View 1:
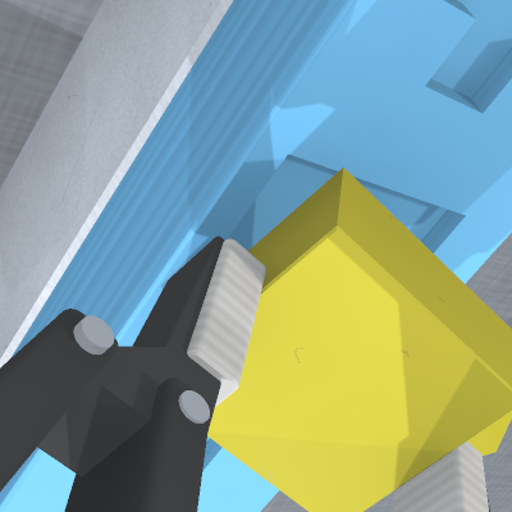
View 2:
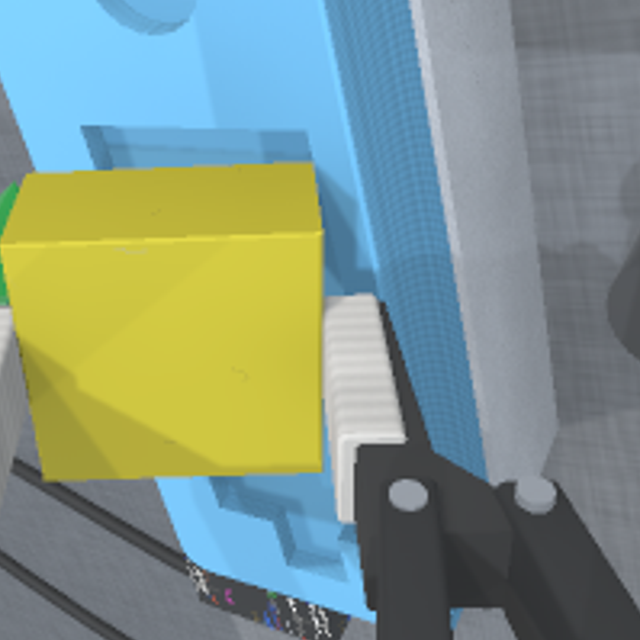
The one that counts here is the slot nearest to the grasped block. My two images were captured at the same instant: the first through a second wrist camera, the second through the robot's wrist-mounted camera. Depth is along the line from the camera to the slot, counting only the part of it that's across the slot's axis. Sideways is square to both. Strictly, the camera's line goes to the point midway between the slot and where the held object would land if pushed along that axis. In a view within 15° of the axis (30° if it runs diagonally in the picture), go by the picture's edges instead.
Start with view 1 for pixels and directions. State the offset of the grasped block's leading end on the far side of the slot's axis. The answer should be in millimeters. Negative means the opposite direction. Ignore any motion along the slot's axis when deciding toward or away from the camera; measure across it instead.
0.2
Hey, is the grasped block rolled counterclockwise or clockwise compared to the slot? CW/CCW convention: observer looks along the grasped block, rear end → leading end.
Clockwise
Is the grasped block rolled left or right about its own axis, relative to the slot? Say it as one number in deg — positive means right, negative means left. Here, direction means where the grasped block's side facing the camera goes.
11
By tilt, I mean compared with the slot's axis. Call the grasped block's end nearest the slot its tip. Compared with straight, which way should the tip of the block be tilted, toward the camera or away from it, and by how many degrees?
Toward the camera, 25°
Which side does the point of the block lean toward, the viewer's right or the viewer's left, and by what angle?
The viewer's right, 17°
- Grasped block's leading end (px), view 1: (341, 322)
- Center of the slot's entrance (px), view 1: (317, 273)
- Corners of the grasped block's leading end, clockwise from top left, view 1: (171, 316), (343, 166), (511, 327), (340, 451)
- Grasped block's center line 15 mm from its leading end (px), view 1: (338, 367)
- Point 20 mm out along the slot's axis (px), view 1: (353, 345)
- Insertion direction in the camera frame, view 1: [-0.39, -0.69, 0.60]
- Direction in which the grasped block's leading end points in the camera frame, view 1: [0.01, -0.50, 0.86]
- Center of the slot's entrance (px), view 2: (218, 243)
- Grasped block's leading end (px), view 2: (179, 285)
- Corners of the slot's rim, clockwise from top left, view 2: (79, 125), (306, 130), (360, 362), (151, 329)
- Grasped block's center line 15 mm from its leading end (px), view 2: (175, 336)
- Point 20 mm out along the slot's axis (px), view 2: (161, 306)
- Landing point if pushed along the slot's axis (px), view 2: (217, 242)
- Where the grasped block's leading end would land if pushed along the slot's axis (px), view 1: (317, 274)
